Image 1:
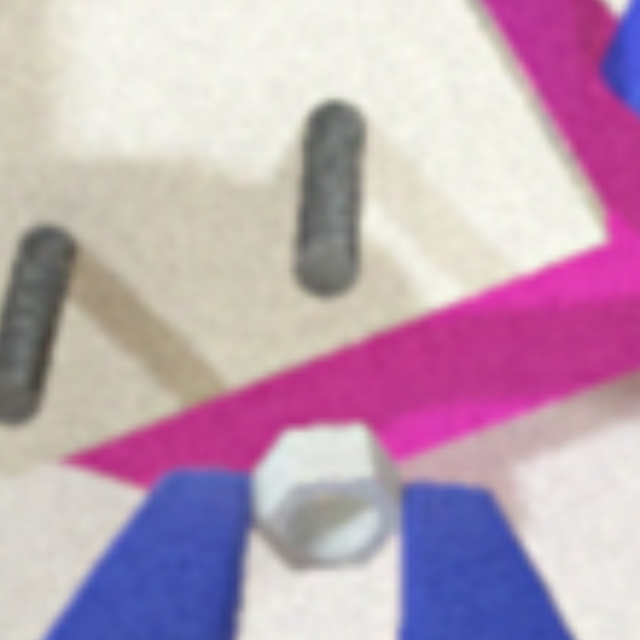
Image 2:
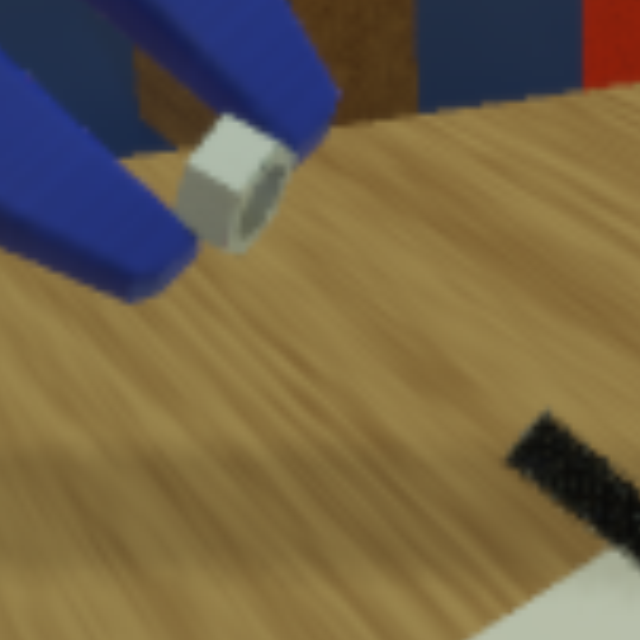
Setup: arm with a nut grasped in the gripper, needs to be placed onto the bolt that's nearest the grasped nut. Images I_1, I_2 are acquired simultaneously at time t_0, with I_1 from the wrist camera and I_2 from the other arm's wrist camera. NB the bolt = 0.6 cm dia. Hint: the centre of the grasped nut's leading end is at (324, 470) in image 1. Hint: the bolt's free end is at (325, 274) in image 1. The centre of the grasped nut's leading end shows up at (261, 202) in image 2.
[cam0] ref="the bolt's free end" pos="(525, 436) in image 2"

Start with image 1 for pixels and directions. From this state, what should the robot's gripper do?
Tilt the nut's back end 8.9 deg to the left and 4.0 deg nearer to the camera, pivoting on its leading end. Shift the nut 1 mm to the left and 4 mm further from the camera. Then guide it straight on.
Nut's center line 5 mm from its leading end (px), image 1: (331, 524)
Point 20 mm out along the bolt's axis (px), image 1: (314, 438)
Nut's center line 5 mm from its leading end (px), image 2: (208, 173)
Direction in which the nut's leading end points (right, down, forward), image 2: [0.86, 0.49, -0.12]
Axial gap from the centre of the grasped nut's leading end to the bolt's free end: 28 mm
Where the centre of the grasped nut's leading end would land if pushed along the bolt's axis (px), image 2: (528, 421)
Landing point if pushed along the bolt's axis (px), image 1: (338, 234)
